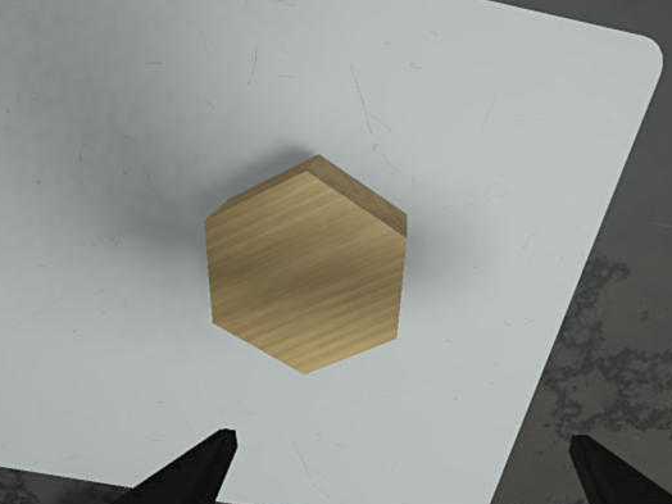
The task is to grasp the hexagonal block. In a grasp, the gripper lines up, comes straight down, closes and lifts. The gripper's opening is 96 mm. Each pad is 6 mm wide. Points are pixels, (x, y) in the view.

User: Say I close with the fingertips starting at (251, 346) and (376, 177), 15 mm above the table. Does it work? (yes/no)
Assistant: yes
